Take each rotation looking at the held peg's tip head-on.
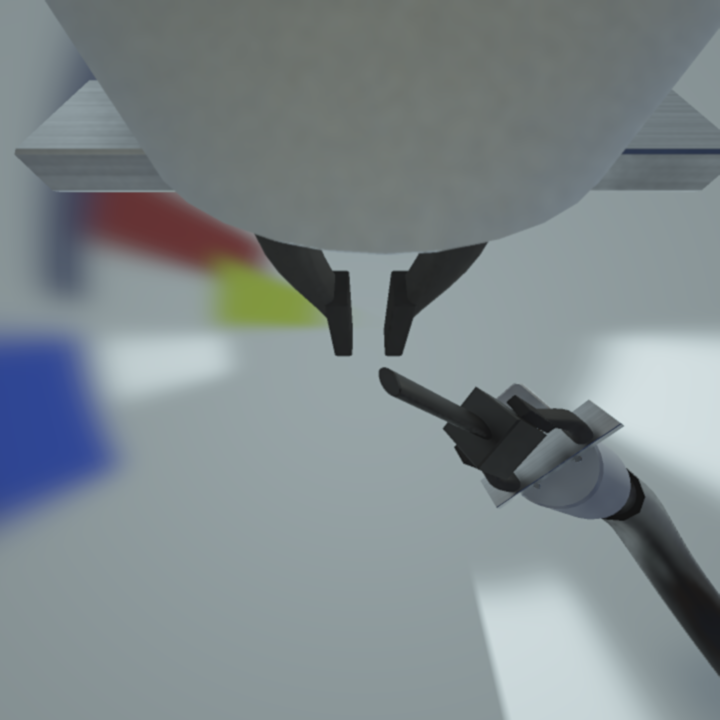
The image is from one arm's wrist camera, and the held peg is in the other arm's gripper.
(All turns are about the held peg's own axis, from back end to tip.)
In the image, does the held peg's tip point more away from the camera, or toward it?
Toward

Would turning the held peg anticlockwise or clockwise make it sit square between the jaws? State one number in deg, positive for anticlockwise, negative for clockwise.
-11
